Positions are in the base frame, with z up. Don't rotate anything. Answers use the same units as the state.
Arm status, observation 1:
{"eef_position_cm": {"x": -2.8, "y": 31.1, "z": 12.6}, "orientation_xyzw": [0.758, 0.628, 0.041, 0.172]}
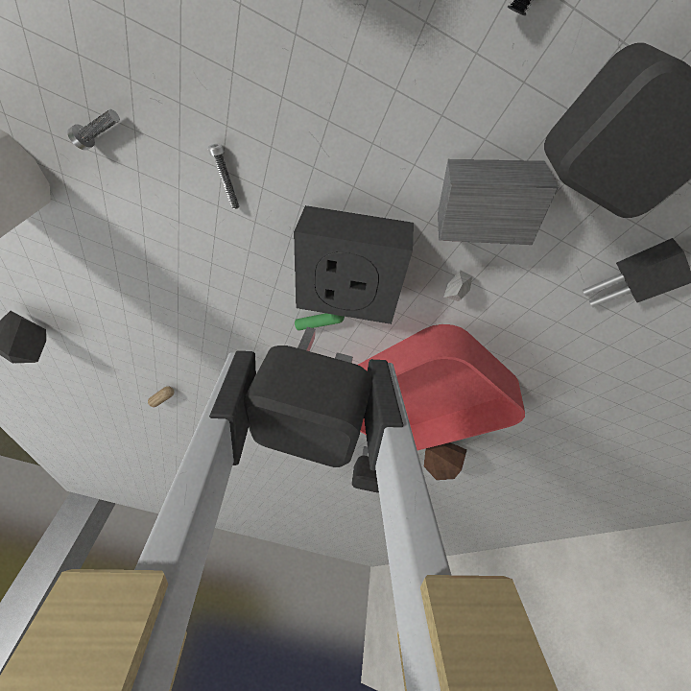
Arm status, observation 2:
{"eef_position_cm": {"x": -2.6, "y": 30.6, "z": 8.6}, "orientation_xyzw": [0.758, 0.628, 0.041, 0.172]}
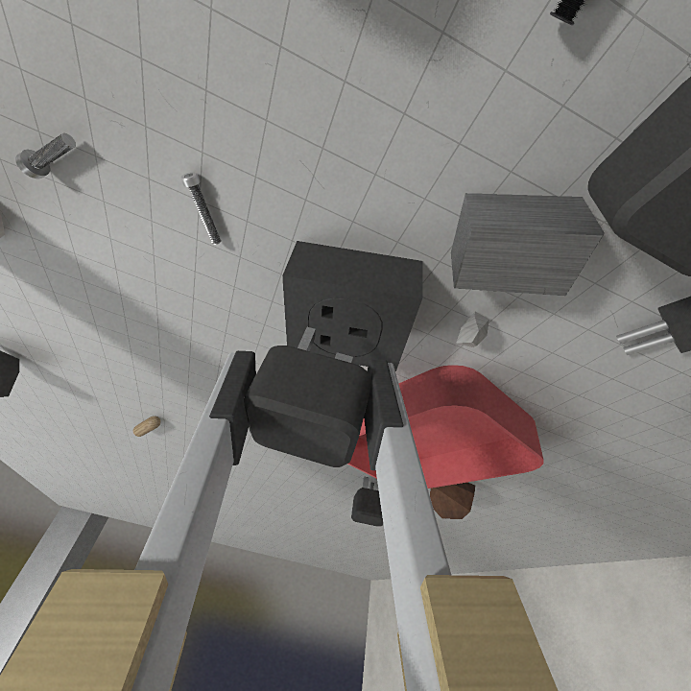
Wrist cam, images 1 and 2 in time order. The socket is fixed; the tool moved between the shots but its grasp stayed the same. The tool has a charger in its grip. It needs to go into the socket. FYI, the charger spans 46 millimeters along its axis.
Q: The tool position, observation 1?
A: {"x": -2.8, "y": 31.1, "z": 12.6}

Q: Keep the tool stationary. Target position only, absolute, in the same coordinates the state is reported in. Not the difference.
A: {"x": -2.6, "y": 30.6, "z": 8.6}
